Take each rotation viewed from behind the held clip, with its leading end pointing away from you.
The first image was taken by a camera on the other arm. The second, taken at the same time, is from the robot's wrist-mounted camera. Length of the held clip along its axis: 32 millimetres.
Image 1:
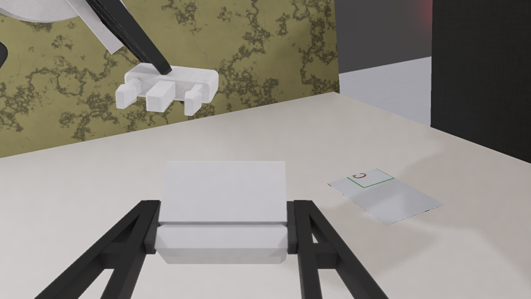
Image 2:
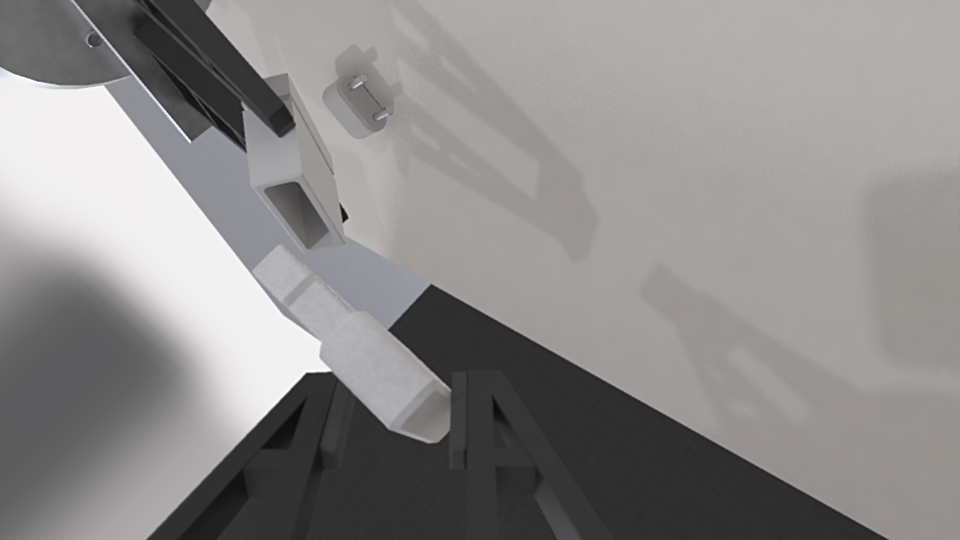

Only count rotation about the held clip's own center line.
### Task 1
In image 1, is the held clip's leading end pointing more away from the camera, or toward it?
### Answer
Toward

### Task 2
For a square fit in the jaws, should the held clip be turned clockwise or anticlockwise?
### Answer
Clockwise
